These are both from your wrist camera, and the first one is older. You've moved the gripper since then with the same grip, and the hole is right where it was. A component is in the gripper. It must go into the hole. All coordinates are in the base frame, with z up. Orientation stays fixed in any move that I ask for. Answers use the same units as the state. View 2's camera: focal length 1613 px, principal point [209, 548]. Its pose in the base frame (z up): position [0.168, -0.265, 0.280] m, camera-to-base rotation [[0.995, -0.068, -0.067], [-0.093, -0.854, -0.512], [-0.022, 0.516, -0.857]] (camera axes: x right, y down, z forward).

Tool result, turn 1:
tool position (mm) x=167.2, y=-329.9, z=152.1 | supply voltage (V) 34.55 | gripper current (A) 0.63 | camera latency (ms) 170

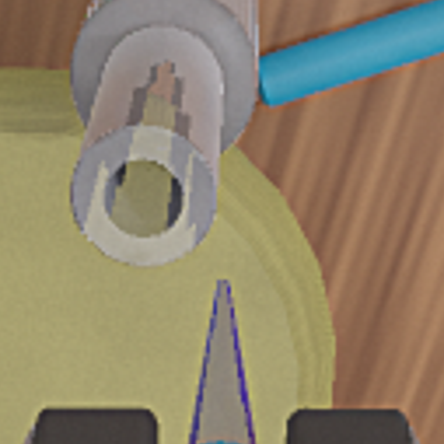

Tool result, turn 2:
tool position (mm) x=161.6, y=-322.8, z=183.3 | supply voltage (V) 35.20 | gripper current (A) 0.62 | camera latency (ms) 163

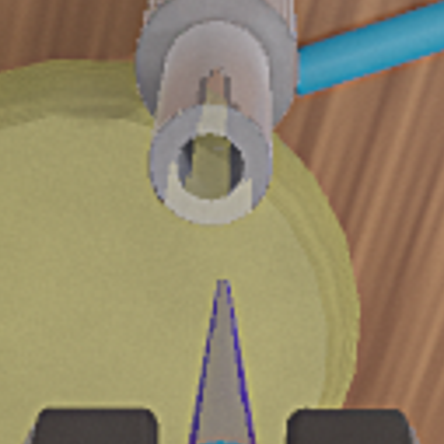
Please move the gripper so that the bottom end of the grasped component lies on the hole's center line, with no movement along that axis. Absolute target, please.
x=159.1, y=-325.2, z=183.3
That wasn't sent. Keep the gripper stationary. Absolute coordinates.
x=161.6, y=-322.8, z=183.3
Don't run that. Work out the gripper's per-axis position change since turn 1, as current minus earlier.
x=-5.6, y=7.1, z=31.2
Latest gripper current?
0.62 A
